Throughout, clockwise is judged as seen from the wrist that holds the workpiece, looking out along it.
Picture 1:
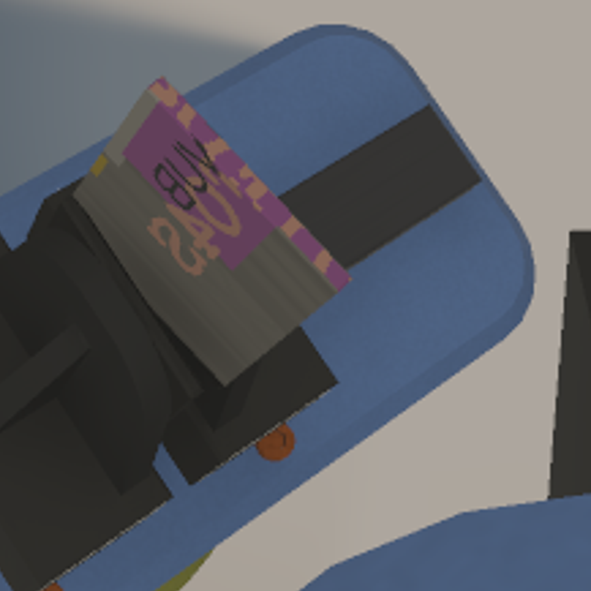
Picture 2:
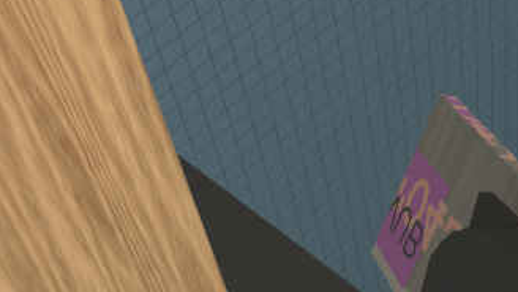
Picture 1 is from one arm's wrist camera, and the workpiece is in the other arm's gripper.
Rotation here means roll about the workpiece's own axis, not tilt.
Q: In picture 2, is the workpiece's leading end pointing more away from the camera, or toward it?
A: away

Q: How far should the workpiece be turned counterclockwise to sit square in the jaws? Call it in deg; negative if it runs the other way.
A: +10
